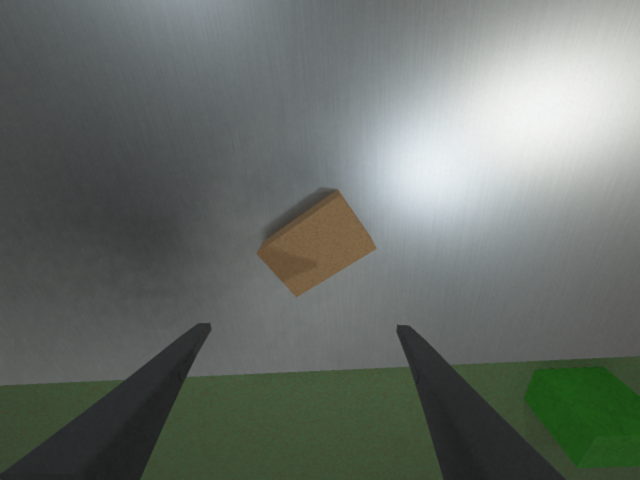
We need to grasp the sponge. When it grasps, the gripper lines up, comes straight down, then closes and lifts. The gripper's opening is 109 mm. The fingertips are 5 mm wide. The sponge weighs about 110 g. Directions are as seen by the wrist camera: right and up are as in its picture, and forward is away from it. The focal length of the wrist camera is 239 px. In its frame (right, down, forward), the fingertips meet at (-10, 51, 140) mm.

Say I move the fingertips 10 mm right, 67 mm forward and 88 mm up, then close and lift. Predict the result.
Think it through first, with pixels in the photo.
Open fingertips: (257, 196) and (383, 197)
Their height above the table: 13 mm
Way in: clear.
The fingers overlap it by 13 mm from their tips.
They meet a corner or a slope.
That's too steep for friction to hold.
Answer: It slips out as the fingers close.

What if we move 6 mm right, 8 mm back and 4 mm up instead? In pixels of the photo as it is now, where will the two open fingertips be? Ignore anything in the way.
(215, 323) and (411, 325)
